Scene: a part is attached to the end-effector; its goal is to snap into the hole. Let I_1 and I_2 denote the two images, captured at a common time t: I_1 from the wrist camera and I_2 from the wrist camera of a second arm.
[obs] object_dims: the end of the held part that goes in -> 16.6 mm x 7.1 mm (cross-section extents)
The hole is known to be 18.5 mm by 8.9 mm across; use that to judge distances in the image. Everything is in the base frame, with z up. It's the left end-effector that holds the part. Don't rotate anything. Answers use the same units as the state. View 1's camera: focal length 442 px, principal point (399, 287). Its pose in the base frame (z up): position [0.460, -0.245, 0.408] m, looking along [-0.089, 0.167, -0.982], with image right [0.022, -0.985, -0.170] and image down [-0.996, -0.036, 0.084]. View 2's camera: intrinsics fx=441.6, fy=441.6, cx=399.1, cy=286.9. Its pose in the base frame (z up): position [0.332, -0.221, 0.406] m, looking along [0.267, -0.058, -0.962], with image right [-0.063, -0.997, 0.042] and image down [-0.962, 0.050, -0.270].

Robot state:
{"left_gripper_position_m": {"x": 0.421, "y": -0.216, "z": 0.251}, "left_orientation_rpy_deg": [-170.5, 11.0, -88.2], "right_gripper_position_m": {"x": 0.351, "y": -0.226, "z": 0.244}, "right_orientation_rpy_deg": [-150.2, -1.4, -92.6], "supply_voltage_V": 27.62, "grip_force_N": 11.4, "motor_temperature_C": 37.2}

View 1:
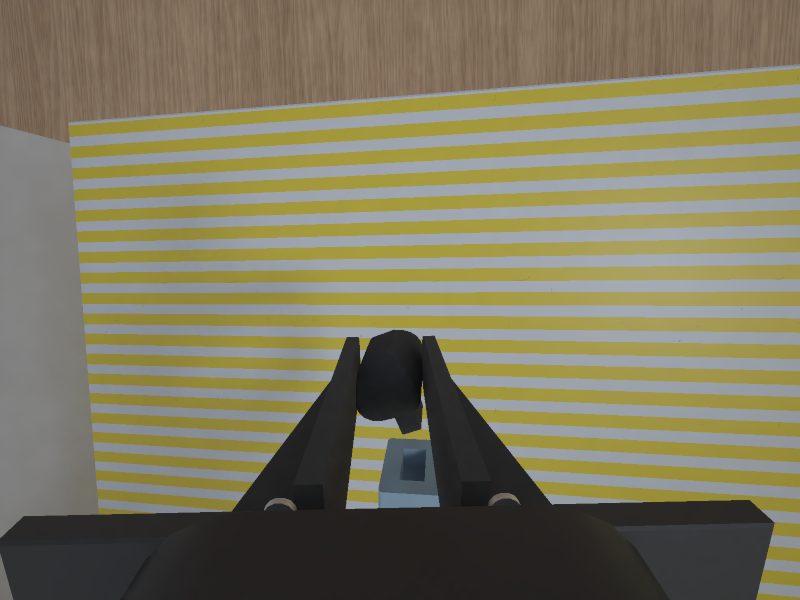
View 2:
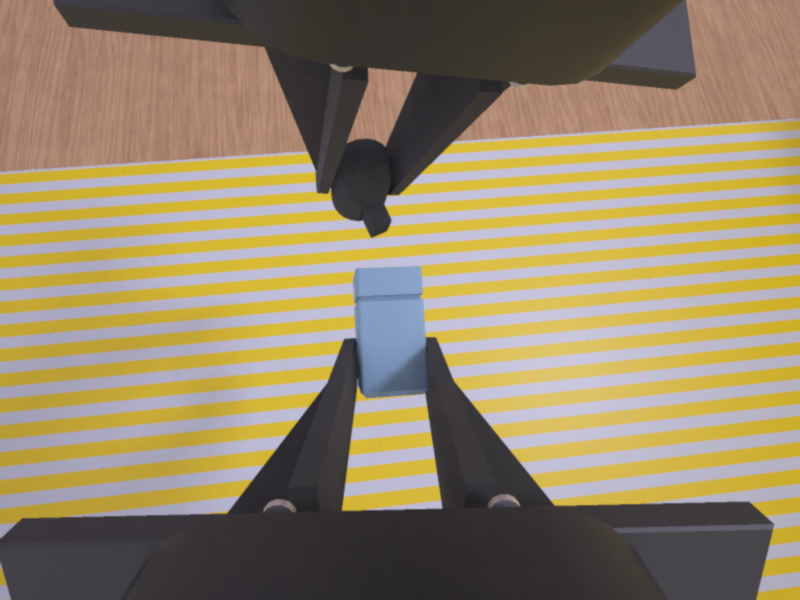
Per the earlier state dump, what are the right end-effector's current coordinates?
{"x": 0.351, "y": -0.226, "z": 0.244}
